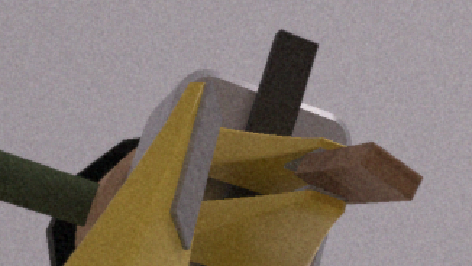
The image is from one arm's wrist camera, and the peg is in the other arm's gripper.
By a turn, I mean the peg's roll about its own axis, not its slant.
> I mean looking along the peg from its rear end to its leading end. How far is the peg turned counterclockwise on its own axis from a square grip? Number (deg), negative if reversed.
14
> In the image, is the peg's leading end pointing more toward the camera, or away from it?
Toward
